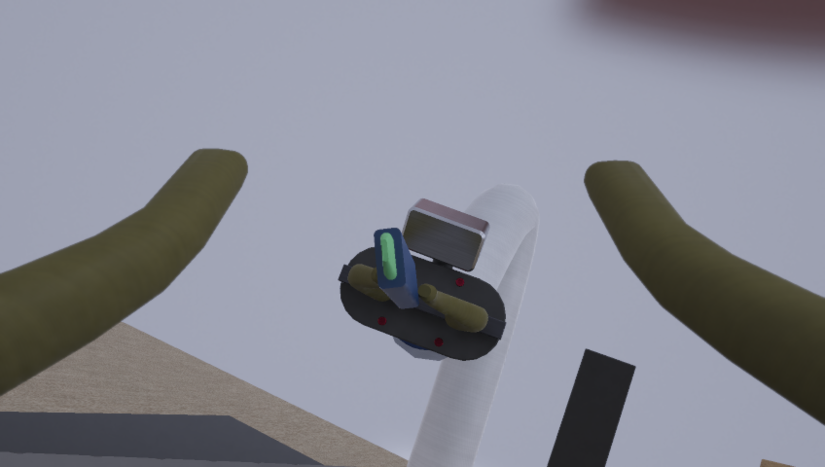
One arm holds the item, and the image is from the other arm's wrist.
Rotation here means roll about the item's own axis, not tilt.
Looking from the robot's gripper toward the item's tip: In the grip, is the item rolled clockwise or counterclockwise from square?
Clockwise
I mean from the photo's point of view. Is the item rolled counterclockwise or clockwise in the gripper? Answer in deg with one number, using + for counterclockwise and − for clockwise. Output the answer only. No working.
26
